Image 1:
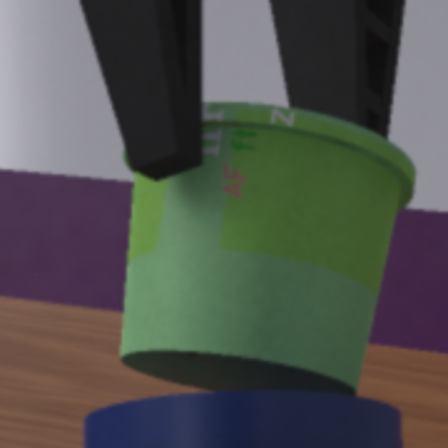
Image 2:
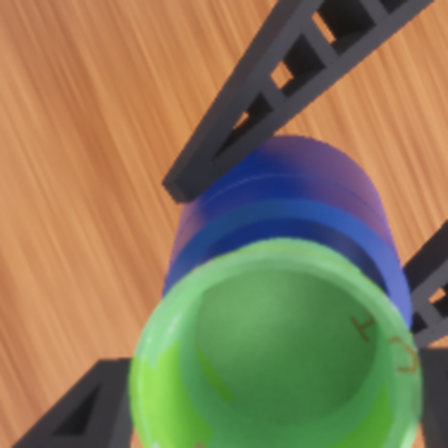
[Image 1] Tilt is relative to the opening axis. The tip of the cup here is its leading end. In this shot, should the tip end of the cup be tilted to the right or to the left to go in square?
It should be tilted to the right.

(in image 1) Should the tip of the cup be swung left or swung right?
It should be swung right.

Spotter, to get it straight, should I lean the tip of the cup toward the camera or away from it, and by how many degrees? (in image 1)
Toward the camera, 2°

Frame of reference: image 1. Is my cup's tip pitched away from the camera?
Yes.
